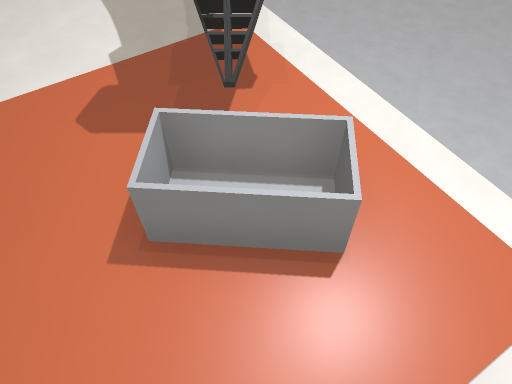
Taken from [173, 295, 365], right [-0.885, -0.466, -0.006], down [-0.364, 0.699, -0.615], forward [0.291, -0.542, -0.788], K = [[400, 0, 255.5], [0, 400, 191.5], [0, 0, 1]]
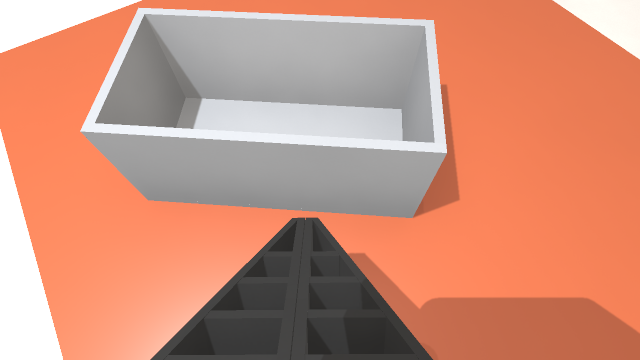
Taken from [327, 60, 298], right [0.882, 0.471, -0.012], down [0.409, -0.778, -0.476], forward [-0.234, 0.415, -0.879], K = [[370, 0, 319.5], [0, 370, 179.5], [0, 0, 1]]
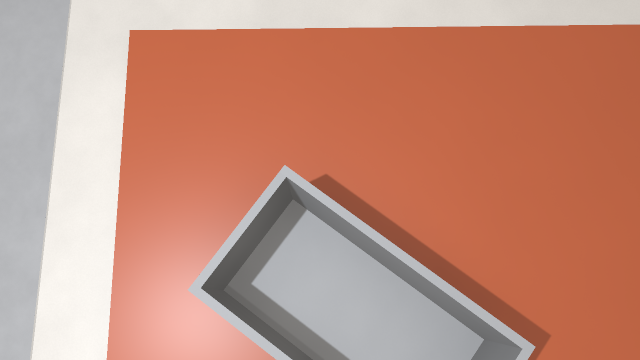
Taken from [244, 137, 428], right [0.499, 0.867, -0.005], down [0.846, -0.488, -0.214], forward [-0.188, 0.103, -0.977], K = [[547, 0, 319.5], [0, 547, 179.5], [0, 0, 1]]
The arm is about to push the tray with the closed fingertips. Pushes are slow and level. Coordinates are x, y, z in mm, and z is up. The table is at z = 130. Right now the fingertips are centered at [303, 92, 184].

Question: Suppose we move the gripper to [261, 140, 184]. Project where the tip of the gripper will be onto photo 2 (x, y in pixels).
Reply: [271, 91]

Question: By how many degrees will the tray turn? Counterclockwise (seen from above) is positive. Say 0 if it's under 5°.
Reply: 0
